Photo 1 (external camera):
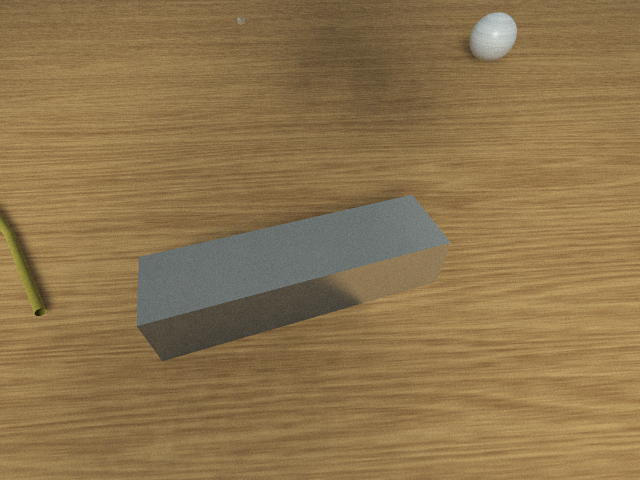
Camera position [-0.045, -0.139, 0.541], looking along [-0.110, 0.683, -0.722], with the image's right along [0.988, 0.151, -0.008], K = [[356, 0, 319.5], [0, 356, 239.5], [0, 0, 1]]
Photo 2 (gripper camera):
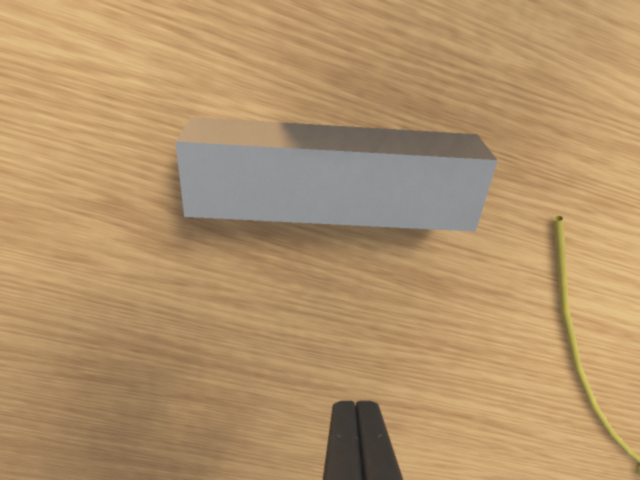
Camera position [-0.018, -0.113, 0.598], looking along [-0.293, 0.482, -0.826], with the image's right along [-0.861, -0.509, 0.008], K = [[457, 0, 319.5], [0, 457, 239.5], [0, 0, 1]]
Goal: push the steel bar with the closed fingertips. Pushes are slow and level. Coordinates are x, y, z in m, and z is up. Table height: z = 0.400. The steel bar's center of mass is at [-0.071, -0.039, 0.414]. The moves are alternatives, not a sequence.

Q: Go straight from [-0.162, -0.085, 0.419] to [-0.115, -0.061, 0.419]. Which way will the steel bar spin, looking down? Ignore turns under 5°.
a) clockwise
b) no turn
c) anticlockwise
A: b

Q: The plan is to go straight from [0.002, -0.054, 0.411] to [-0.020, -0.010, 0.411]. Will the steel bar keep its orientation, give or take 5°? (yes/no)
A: no

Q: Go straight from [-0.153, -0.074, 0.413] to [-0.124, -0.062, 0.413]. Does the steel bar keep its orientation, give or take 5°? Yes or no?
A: Yes

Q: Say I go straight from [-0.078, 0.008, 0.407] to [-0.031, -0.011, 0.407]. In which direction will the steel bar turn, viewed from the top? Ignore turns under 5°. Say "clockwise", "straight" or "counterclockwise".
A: clockwise

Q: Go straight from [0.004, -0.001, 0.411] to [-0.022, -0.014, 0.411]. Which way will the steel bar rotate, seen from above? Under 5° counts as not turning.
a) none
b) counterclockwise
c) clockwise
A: a

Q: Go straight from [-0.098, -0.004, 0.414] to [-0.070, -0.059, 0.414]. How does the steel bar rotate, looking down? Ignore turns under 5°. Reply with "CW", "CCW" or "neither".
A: CCW

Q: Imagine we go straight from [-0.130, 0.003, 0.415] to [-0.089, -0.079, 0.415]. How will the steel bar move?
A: It slides, and turns counterclockwise by about 40° (seen from above).
